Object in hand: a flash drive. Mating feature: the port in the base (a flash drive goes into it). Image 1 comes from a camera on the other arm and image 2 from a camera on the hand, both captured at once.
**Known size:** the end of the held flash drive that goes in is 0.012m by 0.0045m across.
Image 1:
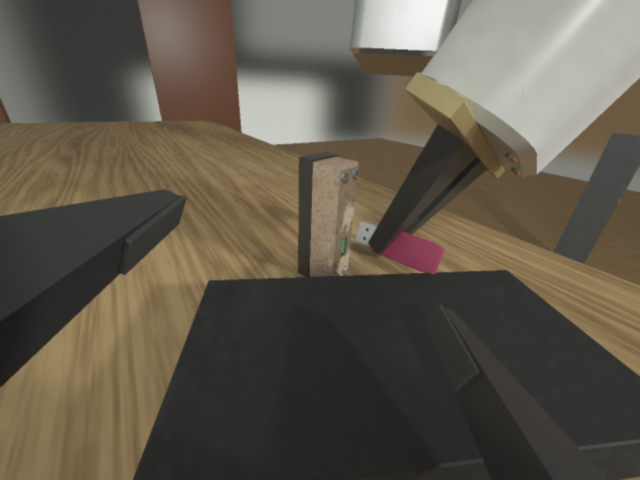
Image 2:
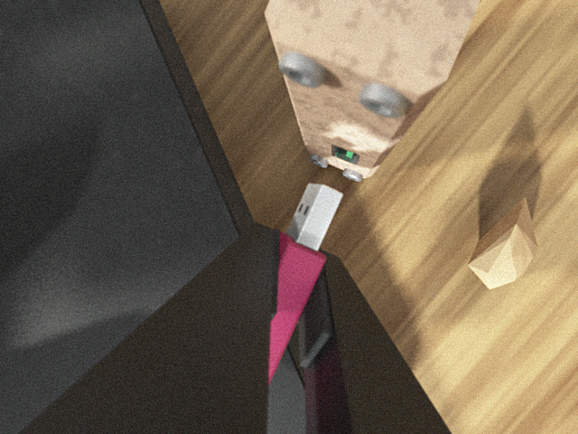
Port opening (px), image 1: (344, 246)
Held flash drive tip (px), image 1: (359, 230)
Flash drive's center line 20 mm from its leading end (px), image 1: (389, 242)
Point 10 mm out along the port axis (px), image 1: (357, 252)
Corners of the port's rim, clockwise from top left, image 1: (342, 239), (347, 236), (345, 253), (340, 256)
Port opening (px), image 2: (344, 155)
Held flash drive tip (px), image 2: (325, 187)
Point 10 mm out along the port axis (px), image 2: (328, 194)
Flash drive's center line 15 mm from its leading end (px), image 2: (294, 255)
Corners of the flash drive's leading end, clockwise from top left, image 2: (308, 182), (323, 183), (344, 193), (326, 191)
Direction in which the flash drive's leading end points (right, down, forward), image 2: [0.41, -0.91, -0.03]
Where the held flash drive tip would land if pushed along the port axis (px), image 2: (345, 140)
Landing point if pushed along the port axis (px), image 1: (345, 225)
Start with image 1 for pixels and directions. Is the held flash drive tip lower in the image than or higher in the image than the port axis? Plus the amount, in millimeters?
12.6 mm higher
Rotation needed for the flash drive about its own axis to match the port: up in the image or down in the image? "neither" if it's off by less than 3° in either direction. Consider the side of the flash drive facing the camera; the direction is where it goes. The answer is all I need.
Down
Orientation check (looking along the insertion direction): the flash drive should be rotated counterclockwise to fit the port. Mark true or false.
True
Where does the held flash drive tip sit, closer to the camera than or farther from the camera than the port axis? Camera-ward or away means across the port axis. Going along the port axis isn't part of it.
Closer
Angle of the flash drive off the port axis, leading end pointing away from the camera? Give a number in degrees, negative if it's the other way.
1
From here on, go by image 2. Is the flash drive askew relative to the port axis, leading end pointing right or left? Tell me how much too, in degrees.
1° right
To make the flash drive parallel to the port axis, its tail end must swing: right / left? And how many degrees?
1° right
